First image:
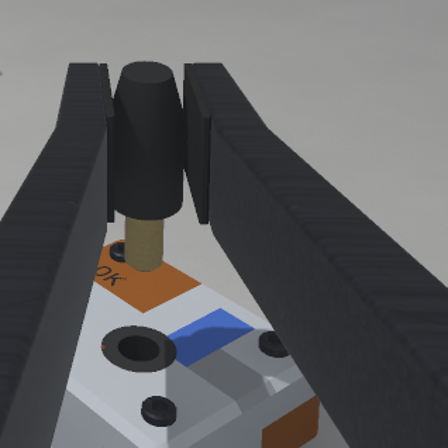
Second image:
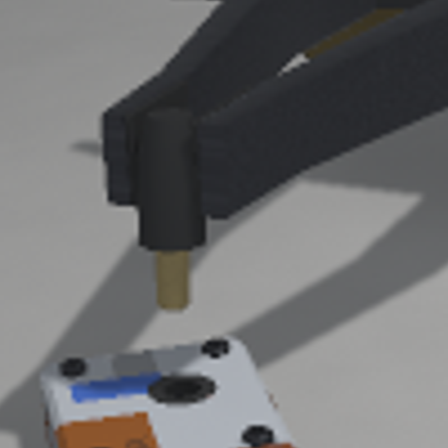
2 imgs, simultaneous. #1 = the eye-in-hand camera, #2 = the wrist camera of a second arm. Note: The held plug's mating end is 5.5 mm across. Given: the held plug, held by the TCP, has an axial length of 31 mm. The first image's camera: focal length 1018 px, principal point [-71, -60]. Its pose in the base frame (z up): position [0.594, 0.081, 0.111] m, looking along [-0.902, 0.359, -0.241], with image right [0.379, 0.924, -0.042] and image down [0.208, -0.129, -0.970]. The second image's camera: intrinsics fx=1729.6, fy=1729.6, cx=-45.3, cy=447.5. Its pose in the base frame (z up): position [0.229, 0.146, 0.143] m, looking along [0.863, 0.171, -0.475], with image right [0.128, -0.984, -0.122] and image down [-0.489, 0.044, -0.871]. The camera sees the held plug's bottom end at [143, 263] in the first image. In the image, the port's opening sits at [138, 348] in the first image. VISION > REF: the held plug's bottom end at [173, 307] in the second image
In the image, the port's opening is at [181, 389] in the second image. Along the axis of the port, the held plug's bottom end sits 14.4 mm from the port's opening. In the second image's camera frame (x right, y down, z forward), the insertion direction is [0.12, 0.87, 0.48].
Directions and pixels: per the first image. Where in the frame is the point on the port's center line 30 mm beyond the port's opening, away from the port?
[140, 165]

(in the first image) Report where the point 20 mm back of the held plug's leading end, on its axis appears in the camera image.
[145, 143]

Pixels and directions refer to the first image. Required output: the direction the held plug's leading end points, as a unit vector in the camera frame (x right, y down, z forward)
[0.05, 0.94, 0.32]

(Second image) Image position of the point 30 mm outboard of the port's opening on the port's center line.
[170, 216]

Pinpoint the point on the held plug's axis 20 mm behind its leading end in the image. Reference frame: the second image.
[171, 185]

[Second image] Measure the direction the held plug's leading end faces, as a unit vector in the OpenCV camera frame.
[0.07, 0.91, 0.41]

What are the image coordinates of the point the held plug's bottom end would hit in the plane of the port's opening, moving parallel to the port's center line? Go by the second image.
[179, 388]

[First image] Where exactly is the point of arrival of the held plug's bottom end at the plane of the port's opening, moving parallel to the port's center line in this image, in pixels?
[142, 349]

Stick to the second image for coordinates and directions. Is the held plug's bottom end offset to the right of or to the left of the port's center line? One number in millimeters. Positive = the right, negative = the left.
-0.4

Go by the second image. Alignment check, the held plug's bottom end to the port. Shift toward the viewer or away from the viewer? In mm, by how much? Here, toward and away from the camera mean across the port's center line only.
0.5 mm toward

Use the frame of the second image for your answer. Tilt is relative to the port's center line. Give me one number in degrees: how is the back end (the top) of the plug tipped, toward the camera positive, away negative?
-4°

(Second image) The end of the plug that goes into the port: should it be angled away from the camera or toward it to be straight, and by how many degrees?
Away from the camera, 4°

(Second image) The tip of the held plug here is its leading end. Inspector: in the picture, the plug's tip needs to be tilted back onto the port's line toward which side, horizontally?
Right

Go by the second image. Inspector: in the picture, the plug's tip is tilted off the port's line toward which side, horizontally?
Left
